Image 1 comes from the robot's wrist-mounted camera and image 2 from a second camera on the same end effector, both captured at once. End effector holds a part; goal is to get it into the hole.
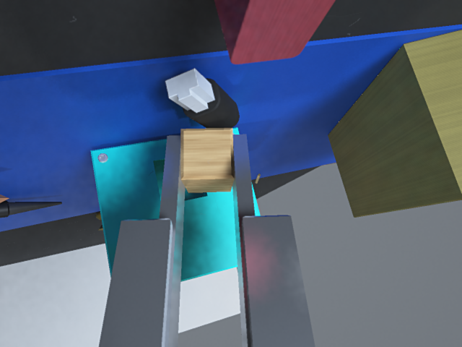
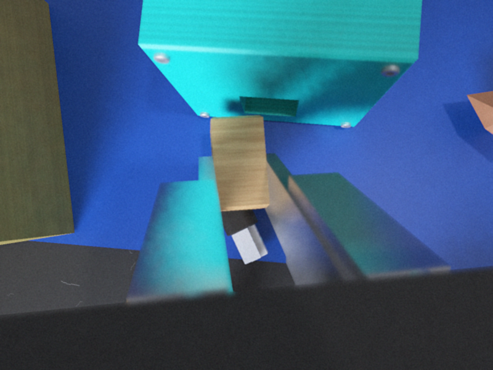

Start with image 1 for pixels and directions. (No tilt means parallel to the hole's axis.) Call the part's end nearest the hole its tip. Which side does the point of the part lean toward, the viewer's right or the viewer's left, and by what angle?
The viewer's right, 9.3°
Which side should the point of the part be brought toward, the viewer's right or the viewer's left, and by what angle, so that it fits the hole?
The viewer's left, 9.3°
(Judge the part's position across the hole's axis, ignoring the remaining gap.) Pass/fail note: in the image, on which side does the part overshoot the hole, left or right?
Right
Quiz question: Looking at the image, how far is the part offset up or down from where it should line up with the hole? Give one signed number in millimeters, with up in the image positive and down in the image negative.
+2 mm
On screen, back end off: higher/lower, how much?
Lower, 2.5°
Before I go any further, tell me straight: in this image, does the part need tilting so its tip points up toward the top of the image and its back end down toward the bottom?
No
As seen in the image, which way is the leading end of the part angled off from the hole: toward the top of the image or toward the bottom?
top
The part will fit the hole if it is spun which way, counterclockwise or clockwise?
counterclockwise
